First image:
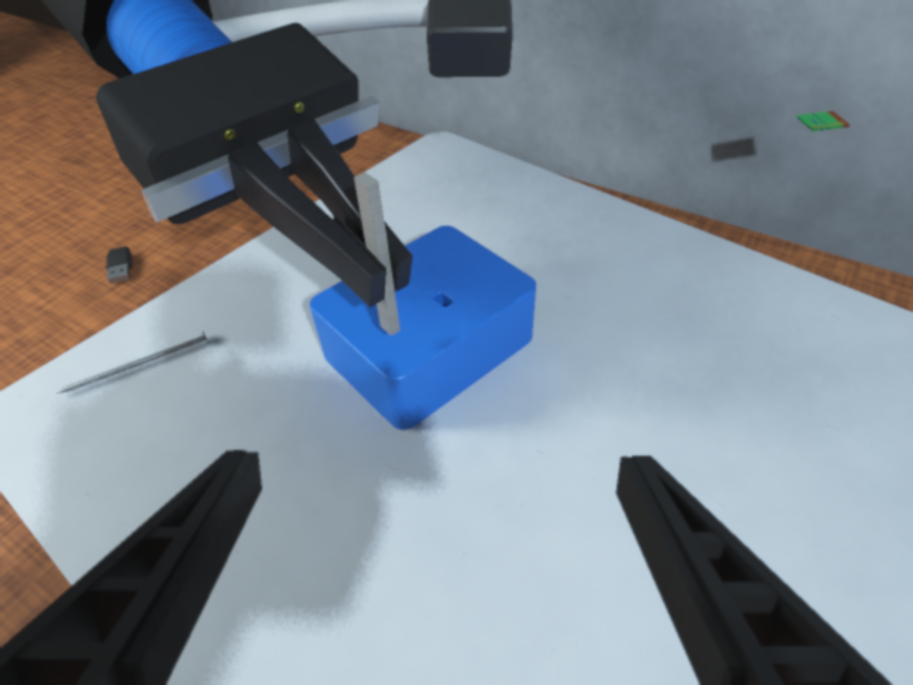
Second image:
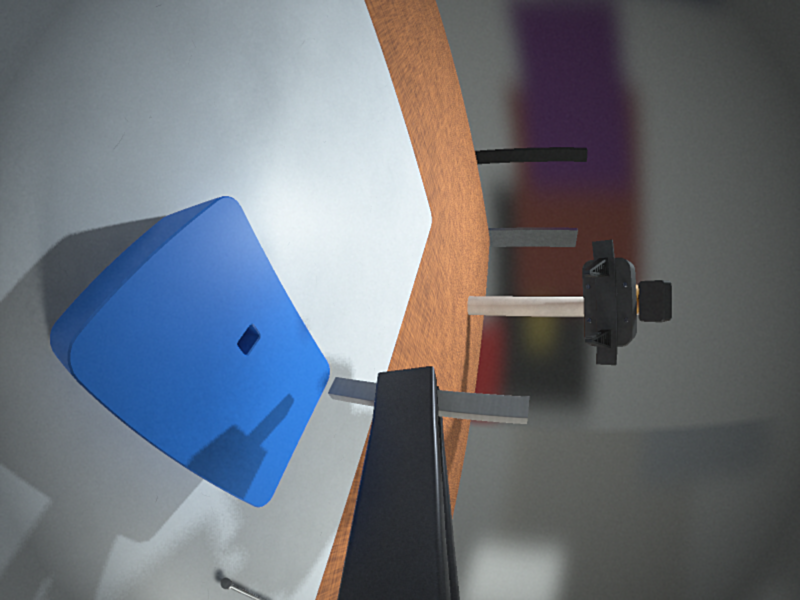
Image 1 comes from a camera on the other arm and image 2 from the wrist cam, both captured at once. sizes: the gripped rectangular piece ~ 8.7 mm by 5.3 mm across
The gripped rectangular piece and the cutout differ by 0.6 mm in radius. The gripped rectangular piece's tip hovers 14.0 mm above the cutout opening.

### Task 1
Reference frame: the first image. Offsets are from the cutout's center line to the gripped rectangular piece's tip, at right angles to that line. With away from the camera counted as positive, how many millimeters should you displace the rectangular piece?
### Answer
30.4 mm

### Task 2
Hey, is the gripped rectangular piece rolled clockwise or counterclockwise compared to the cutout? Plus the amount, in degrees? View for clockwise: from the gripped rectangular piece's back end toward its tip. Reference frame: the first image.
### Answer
0°

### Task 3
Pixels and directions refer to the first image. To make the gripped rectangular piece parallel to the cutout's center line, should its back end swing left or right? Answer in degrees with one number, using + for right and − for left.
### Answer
0

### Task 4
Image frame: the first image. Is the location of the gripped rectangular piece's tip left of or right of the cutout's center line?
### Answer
left

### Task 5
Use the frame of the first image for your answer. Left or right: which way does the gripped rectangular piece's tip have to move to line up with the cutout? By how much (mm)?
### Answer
right, 26.7 mm

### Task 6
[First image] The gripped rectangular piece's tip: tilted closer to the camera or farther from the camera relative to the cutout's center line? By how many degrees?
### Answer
0°
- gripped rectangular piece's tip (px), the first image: (390, 327)
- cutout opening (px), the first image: (443, 299)
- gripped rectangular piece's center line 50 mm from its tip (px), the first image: (376, 239)
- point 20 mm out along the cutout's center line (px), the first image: (441, 268)
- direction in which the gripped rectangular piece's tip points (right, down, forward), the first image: [0.04, 0.68, 0.73]
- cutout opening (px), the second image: (249, 339)
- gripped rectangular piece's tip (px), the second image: (334, 387)
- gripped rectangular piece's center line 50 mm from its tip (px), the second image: (452, 404)
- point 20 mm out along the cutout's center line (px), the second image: (291, 345)
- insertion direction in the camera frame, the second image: [-0.93, -0.02, 0.37]
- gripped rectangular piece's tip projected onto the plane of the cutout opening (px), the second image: (307, 383)
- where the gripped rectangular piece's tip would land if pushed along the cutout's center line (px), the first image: (393, 348)

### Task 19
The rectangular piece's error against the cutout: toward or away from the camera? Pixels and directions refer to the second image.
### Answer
Away

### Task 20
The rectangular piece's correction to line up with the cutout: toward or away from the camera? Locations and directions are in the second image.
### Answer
Toward

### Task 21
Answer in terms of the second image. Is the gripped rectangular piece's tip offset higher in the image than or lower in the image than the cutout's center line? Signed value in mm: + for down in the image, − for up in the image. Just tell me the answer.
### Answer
12.5
